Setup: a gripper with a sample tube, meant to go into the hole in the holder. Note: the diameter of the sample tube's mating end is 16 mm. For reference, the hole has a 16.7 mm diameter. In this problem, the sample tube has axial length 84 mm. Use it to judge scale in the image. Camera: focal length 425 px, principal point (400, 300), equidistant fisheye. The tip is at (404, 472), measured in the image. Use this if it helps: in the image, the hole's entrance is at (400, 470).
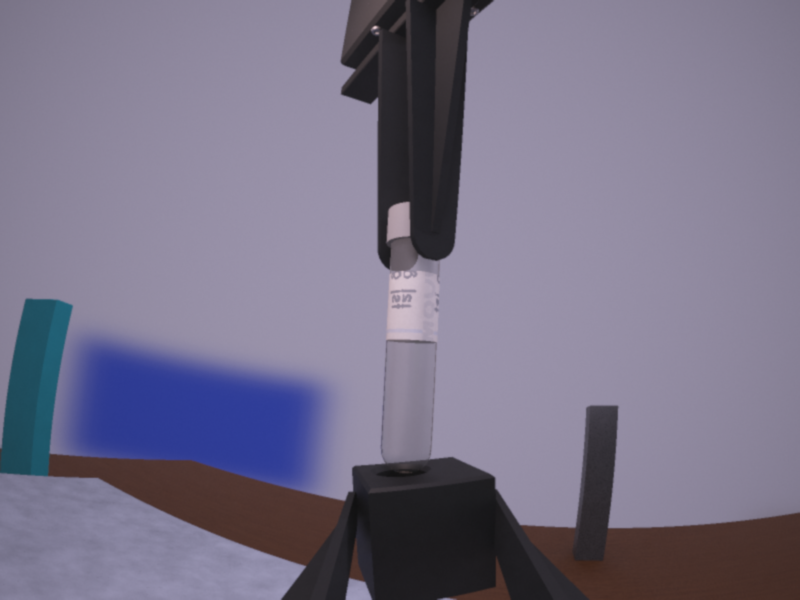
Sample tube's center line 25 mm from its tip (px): (408, 394)
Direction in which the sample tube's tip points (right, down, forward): [-0.05, 0.99, -0.16]
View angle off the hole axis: 77°
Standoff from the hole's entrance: 0.3 mm
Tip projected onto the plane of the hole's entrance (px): (404, 473)

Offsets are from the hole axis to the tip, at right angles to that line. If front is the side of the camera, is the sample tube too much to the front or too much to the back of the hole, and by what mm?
Too much to the front, 5.0 mm.

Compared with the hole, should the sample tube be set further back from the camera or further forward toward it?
Further back

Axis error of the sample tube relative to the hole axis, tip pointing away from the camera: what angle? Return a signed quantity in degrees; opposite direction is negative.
1

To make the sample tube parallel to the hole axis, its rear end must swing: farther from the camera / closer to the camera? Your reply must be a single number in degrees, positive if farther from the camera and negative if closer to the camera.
1

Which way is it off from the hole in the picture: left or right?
Right

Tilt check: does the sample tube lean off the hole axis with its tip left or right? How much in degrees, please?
5° left
